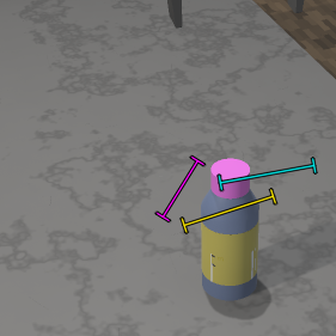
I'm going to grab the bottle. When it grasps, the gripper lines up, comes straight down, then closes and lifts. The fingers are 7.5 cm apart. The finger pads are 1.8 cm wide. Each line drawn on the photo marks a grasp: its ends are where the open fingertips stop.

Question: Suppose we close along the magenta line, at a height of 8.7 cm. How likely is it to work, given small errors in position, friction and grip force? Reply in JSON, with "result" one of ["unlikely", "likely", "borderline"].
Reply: {"result": "unlikely"}
